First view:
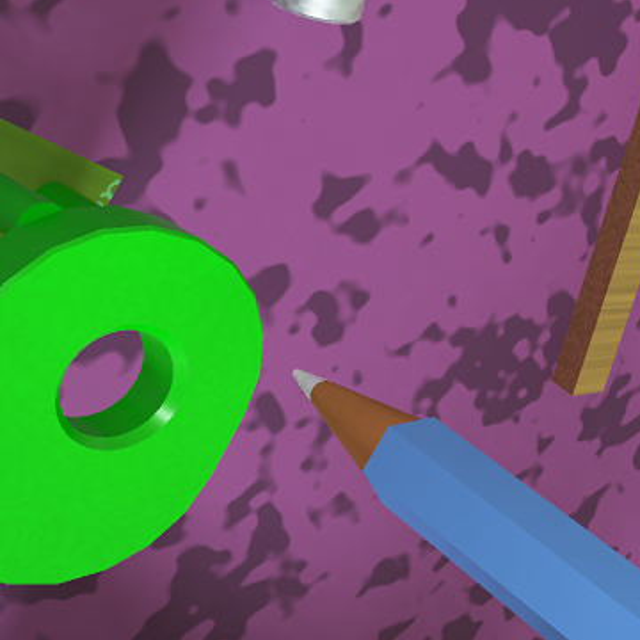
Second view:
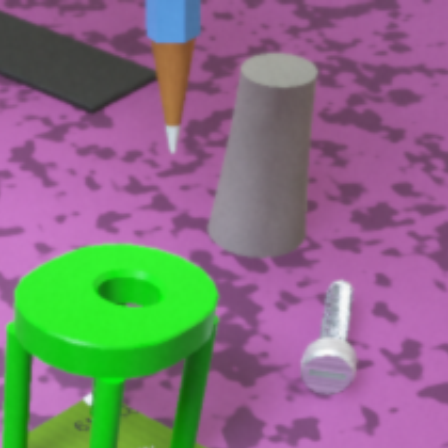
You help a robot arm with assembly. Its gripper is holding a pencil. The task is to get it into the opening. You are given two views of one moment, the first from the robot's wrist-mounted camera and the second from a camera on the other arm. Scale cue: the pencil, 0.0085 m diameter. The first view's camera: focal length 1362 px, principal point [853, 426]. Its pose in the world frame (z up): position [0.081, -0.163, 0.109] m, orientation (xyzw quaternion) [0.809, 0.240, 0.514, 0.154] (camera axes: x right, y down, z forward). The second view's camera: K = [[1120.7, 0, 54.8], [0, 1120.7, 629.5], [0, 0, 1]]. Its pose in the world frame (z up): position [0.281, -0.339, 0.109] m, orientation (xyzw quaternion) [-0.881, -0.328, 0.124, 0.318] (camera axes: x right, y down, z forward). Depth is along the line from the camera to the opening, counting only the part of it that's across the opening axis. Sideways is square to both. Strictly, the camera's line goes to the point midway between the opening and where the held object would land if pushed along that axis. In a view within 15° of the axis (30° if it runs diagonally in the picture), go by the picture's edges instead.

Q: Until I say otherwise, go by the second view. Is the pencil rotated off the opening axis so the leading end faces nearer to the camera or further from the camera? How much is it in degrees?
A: 1 degree nearer
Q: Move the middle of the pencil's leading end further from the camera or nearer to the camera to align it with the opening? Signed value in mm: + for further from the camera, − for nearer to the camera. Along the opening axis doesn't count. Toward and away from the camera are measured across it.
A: -9
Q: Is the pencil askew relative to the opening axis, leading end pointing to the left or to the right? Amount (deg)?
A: 8 degrees right
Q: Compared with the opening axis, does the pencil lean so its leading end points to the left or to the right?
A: right
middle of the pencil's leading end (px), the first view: [296, 372]
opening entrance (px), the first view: [124, 388]
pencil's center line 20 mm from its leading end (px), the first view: [420, 469]
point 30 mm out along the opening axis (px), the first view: [321, 517]
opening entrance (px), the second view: [130, 287]
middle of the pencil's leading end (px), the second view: [173, 151]
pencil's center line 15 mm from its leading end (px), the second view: [173, 57]
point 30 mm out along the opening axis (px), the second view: [151, 114]
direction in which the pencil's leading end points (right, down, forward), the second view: [0.07, 0.72, 0.69]
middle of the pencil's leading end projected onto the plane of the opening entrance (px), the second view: [157, 265]
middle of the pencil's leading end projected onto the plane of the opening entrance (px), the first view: [160, 291]
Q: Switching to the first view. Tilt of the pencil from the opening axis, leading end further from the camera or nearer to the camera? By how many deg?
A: 6 degrees further
